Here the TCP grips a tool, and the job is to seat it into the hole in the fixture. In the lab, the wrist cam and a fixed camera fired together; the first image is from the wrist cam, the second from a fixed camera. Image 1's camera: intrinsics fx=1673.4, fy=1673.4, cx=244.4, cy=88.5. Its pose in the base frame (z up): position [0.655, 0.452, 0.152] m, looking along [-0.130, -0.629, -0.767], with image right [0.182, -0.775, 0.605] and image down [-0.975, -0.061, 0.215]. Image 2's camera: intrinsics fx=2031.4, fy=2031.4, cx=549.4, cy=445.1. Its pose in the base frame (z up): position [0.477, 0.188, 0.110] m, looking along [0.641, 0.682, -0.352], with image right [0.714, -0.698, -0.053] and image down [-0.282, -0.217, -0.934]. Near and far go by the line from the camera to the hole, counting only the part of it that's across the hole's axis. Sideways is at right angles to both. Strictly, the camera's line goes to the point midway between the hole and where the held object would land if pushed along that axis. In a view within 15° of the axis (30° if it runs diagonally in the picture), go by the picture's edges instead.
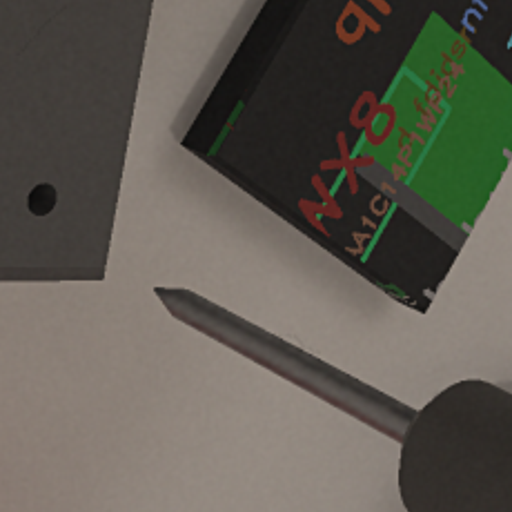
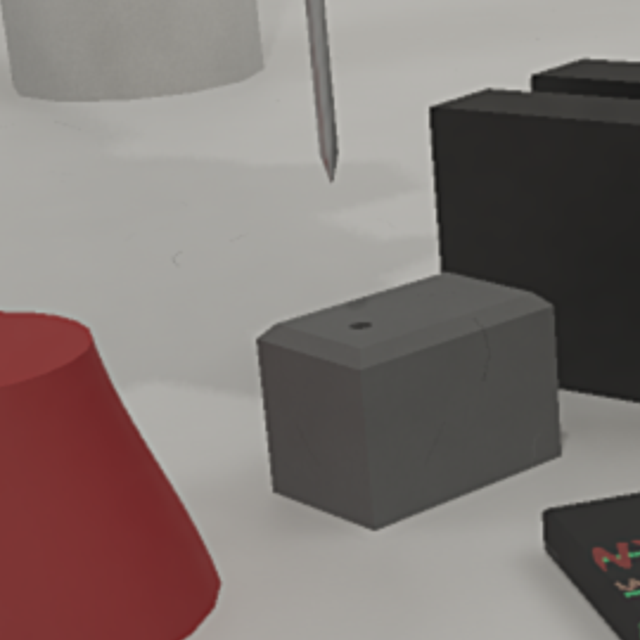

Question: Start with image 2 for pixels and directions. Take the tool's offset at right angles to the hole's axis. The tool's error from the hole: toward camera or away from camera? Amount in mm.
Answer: Toward camera, 1 mm.
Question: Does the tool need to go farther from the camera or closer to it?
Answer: Farther from the camera, by 1 mm.
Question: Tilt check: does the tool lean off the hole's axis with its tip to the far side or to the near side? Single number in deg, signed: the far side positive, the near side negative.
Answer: 0
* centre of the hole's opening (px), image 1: (42, 199)
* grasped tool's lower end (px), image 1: (155, 289)
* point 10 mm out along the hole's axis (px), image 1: (107, 233)
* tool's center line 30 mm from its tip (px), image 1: (432, 440)
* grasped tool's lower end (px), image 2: (331, 182)
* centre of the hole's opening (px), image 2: (360, 325)
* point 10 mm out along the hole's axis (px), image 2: (353, 246)
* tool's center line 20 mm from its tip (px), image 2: (315, 13)
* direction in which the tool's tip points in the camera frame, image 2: [0.05, 0.93, 0.35]
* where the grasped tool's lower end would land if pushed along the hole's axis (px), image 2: (345, 328)
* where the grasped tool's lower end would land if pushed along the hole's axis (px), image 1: (31, 222)
